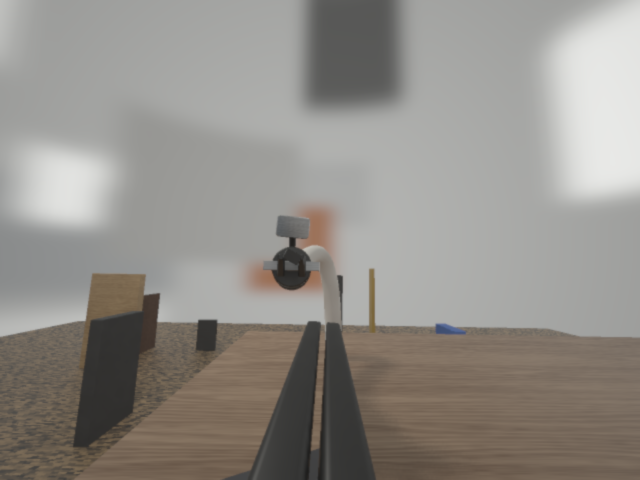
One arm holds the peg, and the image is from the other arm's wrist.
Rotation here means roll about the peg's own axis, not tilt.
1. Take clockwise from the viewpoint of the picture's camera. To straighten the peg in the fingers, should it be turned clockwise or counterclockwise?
counterclockwise

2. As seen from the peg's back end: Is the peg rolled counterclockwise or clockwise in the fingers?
counterclockwise
